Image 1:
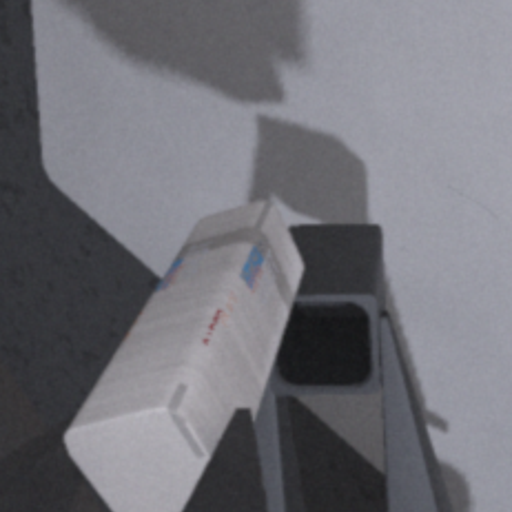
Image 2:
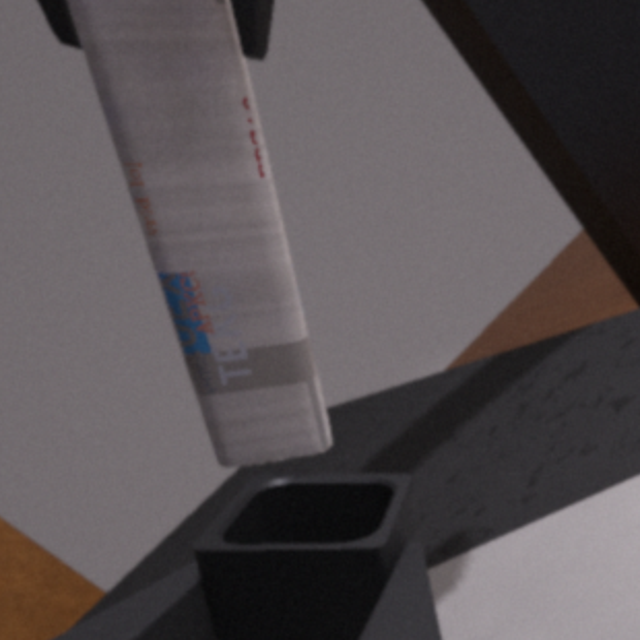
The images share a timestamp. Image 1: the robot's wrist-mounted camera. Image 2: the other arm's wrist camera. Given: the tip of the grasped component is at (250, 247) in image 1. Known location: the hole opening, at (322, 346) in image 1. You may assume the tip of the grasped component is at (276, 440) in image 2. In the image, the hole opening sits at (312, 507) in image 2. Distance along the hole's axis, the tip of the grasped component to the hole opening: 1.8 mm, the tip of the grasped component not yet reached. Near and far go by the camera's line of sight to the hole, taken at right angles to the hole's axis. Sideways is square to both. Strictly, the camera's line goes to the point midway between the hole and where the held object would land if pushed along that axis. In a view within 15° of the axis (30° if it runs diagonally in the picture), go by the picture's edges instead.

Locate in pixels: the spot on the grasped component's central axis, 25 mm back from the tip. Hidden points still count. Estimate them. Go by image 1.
(225, 302)
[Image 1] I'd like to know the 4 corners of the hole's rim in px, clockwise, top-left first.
(269, 304), (367, 303), (371, 386), (279, 387)
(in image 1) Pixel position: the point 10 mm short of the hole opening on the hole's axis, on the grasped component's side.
(318, 366)
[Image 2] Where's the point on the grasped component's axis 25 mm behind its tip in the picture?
(241, 312)
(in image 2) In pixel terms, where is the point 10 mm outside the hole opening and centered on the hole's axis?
(303, 451)
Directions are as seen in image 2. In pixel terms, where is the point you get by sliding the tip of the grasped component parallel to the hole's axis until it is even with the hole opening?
(277, 448)
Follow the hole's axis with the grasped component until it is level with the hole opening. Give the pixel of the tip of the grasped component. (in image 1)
(252, 245)
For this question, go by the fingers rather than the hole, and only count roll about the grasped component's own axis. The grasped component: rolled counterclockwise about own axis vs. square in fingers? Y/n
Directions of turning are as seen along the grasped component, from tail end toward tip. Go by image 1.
Yes
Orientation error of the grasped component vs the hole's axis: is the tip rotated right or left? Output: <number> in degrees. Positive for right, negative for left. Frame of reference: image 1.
0.7
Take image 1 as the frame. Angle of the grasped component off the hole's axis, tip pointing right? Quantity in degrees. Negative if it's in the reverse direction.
0.7
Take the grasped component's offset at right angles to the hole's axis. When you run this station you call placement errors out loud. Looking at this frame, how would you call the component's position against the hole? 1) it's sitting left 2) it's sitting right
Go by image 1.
1
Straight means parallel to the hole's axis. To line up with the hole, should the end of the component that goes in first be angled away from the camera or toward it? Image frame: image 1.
away
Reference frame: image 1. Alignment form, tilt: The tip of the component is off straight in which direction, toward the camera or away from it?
The tip is off straight by 5.3° toward the camera.
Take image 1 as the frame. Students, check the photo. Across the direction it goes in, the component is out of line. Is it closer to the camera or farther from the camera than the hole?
Closer
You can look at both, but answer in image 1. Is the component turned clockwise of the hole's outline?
No.
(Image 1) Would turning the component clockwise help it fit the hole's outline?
Yes.
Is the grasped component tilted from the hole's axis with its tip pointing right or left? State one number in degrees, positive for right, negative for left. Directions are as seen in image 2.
4.0
